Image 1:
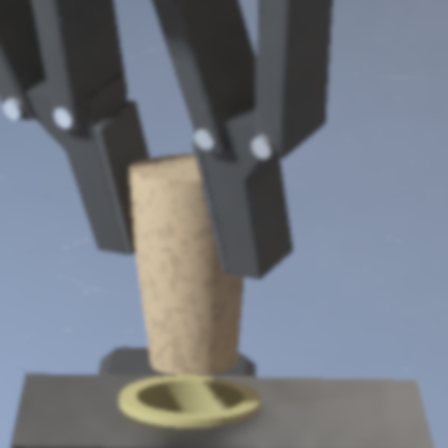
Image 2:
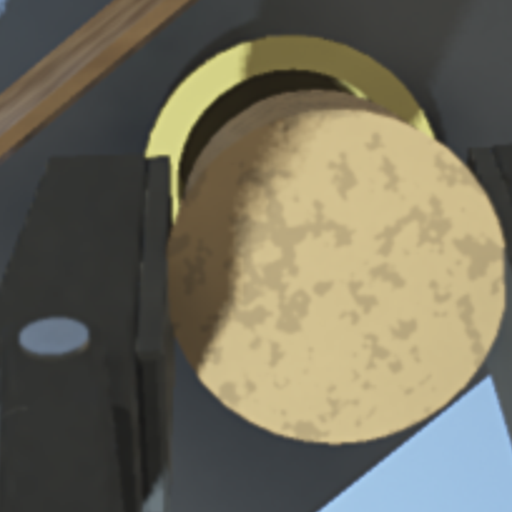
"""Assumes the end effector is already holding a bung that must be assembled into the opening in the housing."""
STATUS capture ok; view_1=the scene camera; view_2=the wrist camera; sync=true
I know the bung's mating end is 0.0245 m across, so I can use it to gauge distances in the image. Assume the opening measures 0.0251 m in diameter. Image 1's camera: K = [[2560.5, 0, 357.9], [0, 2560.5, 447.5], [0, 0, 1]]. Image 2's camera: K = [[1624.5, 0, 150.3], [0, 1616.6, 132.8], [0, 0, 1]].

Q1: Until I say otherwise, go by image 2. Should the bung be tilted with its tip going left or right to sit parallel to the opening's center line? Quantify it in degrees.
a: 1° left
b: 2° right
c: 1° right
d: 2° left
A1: d
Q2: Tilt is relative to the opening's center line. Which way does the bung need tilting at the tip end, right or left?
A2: Left
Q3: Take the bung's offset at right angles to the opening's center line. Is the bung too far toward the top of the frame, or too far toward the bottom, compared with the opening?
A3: Too far toward the top
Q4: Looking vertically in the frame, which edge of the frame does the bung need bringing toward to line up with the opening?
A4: The bottom edge
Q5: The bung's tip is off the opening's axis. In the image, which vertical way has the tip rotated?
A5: Up
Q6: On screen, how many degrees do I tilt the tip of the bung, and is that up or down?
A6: 2°, down
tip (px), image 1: (194, 362)
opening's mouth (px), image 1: (190, 396)
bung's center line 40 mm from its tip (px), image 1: (189, 191)
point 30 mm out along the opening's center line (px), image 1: (192, 270)
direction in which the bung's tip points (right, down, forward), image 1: [0.01, 0.94, 0.34]
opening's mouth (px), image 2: (291, 183)
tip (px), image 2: (302, 185)
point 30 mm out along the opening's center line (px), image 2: (317, 223)
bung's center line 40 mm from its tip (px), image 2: (329, 263)
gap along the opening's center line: 8.2 mm
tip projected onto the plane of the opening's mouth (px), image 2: (295, 176)
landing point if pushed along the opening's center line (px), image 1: (194, 396)
